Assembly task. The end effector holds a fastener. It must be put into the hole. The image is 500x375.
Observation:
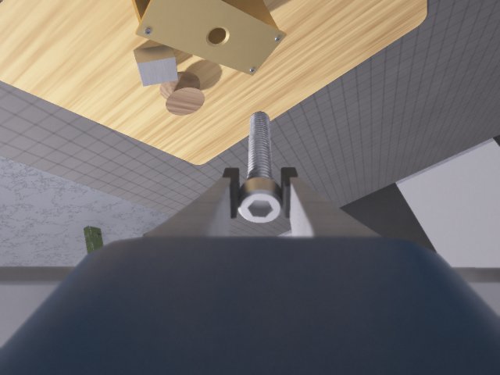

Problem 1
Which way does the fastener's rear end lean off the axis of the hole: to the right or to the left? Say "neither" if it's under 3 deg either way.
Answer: left
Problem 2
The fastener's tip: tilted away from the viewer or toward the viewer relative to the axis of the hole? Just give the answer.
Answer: away
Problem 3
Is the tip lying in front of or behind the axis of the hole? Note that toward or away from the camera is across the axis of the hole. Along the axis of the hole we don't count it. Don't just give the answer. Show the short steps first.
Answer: Tip at (259, 119), hole at (217, 36)
Gap along the axis ≈ 77.0 mm
Pushed straight in, it lands at (220, 32)
Its miss has a component of 3.0 px toward the viewer
Scale that way ≈ 1.18 px/mm
Offset = 3.0 / 1.18 = 2.5 mm
Answer: in front
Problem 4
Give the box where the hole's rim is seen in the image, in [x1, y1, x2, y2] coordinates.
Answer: [208, 28, 226, 44]
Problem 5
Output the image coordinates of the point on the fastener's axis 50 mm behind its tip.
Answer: (260, 169)
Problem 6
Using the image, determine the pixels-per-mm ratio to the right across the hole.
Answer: 1.5
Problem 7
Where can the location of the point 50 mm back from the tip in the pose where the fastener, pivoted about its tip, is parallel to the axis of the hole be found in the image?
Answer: (292, 192)
